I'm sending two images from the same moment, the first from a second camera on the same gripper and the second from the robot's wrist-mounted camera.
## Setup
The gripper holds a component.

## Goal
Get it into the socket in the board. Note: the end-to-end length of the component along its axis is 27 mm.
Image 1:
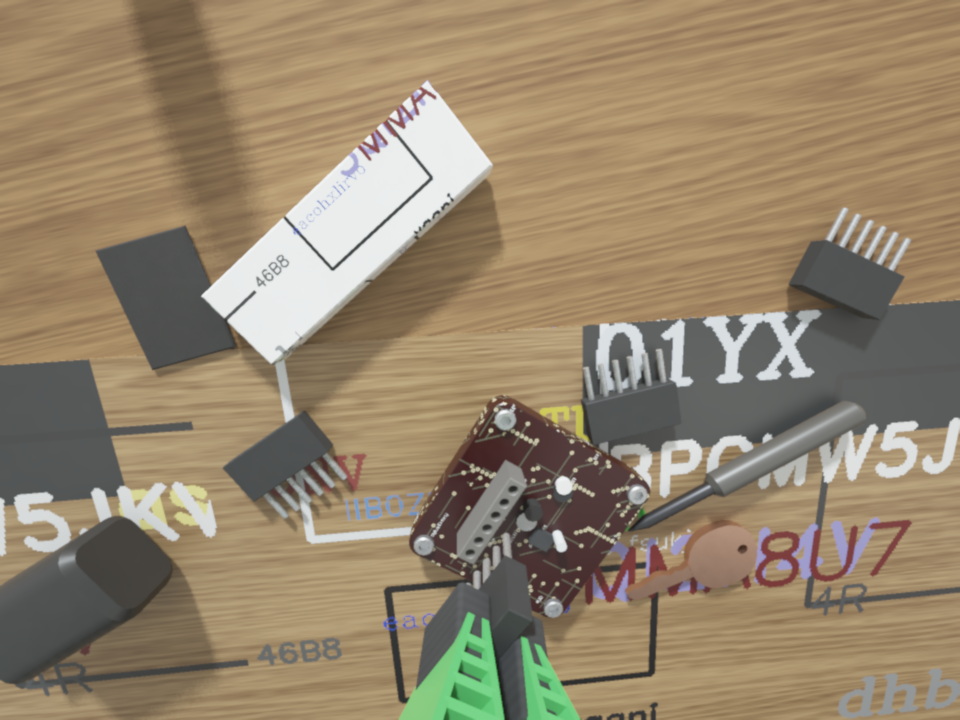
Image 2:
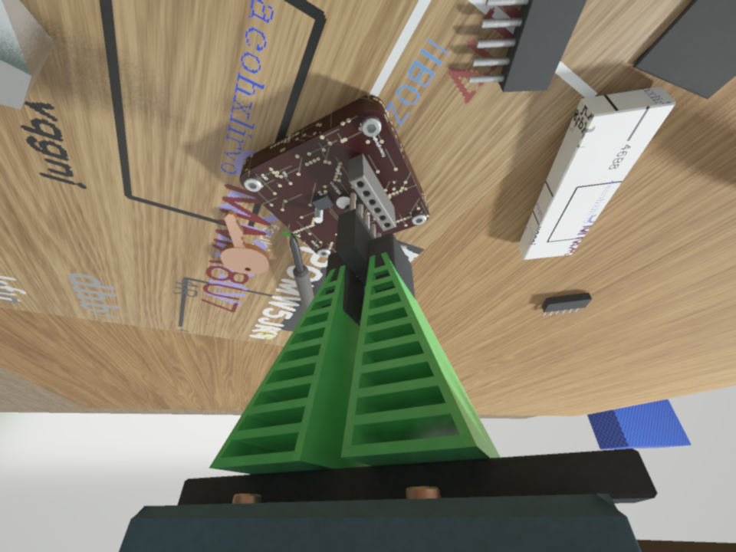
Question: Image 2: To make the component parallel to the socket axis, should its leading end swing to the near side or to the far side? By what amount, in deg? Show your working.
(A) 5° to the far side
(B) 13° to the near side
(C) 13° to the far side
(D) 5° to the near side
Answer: If it were straight, the component would be seen about 47° from end-on
It's seen about 42° from end-on
Its tail end leans 47 - 42 = 5° to the near side, so its leading end points to the far side
Answer: D
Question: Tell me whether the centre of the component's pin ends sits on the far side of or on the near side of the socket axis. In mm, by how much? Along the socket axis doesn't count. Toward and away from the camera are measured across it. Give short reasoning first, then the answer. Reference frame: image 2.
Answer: Image 2: leading end at (369, 221), socket at (374, 206)
Image 1: leading end at (482, 567), socket at (491, 522)
Let g be the gap along the axis, d the offset away from image 2's camera, and s the offset to the right in image 2
s ≈ -2.2 mm
In image 2 it looks 5.0 mm out along the axis: 0.71 g + 0.71 d + 0.01 s = 5.0
In image 1 it looks 11.4 mm out along the axis: 0.56 g - 0.39 d - 0.73 s = 11.4
Solving: g = 13.2 mm, d = -6.1 mm
Answer: Near side, 6.1 mm
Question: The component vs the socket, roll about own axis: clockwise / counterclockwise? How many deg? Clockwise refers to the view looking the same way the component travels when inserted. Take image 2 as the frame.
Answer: 0°
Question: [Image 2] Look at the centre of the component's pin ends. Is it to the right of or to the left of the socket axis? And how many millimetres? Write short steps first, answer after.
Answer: Leading end at (369, 221), socket at (374, 206)
Gap along the axis ≈ 13.2 mm
Pushed straight in, it lands at (368, 195)
Its miss has a component of 5.6 px left
Scale that way ≈ 2.53 px/mm
Offset = 5.6 / 2.53 = 2.2 mm
Answer: Left, 2.2 mm
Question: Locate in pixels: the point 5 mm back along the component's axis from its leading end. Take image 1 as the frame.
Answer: (481, 581)
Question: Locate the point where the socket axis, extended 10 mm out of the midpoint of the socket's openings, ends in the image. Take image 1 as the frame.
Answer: (494, 543)
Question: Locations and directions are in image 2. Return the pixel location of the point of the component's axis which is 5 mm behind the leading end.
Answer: (369, 230)
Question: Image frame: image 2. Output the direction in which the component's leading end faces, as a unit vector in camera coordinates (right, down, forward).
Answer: [0.00, -0.80, 0.60]
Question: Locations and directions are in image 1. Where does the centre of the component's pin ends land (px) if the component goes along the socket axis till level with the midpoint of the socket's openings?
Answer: (479, 538)
